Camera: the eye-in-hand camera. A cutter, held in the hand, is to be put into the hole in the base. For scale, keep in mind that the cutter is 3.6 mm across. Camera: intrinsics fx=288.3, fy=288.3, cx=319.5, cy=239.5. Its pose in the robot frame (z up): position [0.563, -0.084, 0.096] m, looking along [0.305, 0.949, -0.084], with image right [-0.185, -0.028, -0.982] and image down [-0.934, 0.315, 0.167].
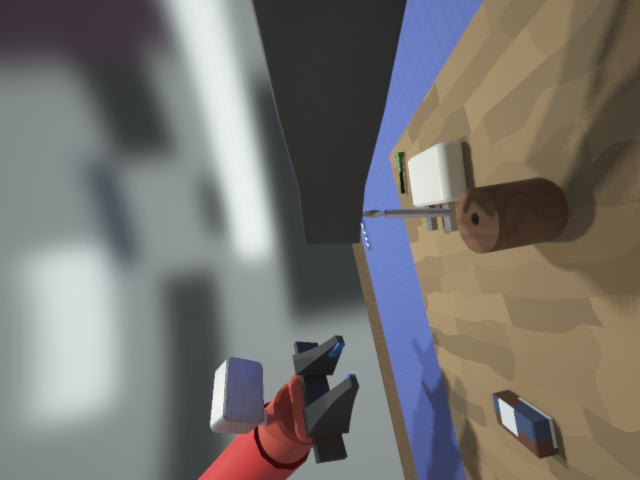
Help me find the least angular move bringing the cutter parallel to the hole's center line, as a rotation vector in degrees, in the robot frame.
[4, -11, 0]
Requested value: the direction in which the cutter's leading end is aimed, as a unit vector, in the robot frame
[-0.18, -0.07, -0.98]
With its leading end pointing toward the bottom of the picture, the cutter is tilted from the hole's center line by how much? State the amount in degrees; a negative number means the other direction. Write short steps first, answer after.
Leading end at x=450, y=212
30 mm back along its center line: x=376, y=213
If it were straight, that would be at x=379, y=224
The difference has a component of 11.3 px toward the top of the picture
At about 2.46 px/mm, that's 11.3 / 2.46 = 4.6 mm
Its back end leans asin(4.6 / 30) = 9° that way, so its leading end points toward the bottom of the picture
So: 9
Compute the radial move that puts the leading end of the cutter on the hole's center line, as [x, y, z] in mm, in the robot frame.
[-6.1, -5.4, 0.0]
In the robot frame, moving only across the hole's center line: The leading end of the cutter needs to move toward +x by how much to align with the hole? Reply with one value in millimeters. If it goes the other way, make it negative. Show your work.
Move toward the bottom of the picture ≈ 4.2 mm, along [-0.95, 0.31, 0.00]
Move further from the camera ≈ -7.0 mm, along [0.31, 0.95, 0.00]
x: 4.2 × -0.95 + -7.0 × 0.31 = -6.2 mm
So: -6.2
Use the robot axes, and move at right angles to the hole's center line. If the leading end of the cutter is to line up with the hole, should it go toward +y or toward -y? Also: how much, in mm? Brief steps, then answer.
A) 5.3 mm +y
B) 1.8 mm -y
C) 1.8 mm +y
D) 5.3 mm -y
Move toward the bottom of the picture ≈ 4.2 mm, along [-0.95, 0.31, 0.00]
Move further from the camera ≈ -7.0 mm, along [0.31, 0.95, 0.00]
y: 4.2 × 0.31 + -7.0 × 0.95 = -5.3 mm
So: D
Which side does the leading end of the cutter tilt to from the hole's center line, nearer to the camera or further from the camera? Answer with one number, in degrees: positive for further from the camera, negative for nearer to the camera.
-7
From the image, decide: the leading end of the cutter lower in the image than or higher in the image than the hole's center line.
higher
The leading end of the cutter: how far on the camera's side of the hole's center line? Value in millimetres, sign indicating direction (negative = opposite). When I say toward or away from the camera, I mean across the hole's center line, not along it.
-7.0
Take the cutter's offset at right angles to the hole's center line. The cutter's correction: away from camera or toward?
Toward the camera.
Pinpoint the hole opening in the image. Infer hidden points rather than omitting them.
x=474, y=219
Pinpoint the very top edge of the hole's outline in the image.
x=473, y=213
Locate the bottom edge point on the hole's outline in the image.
x=475, y=225
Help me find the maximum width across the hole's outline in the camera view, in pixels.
12 px
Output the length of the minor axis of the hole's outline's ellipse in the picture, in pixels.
8 px
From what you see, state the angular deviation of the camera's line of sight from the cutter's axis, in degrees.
68°
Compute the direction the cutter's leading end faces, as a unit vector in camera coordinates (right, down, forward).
[1.00, -0.01, -0.04]
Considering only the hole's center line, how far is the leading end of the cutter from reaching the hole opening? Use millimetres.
5.4 mm
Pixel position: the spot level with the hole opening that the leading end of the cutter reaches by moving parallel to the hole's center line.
x=462, y=210
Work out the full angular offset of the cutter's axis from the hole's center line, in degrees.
11°
